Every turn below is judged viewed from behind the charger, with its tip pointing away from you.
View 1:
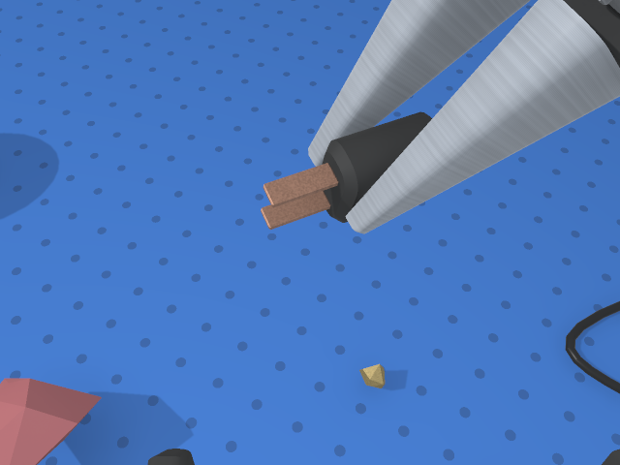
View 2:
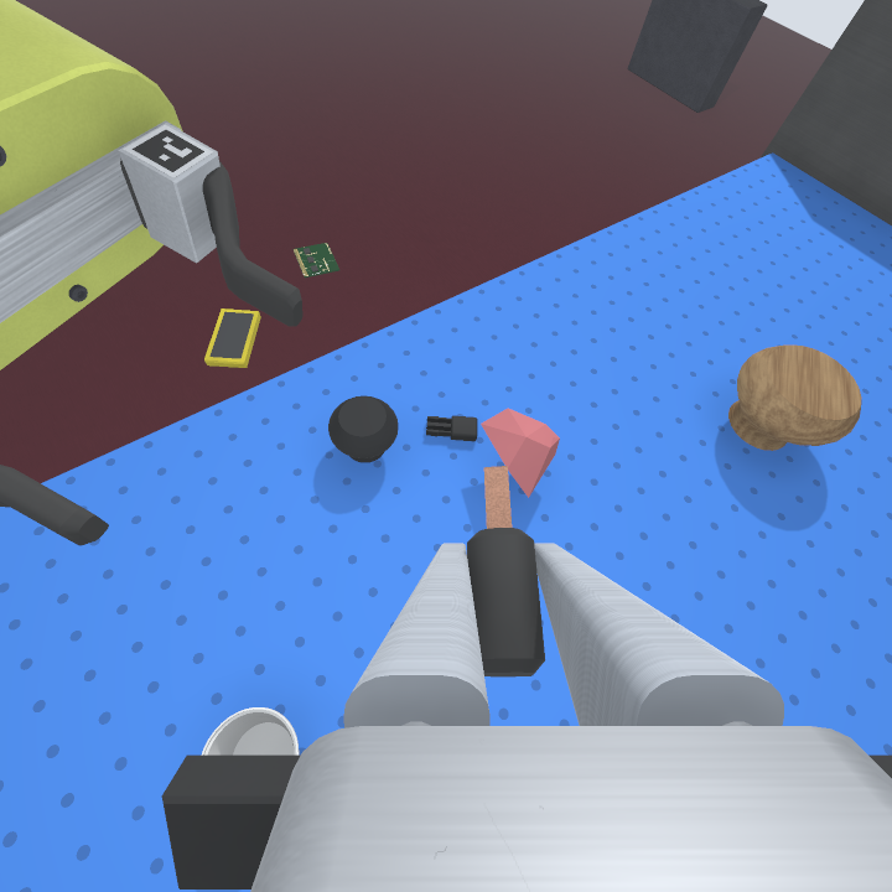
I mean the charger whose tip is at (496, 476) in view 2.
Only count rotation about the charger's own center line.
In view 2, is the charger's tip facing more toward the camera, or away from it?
away
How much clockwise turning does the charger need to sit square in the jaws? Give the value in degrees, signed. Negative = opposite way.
7
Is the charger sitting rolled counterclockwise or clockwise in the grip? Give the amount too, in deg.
counterclockwise, 7 degrees
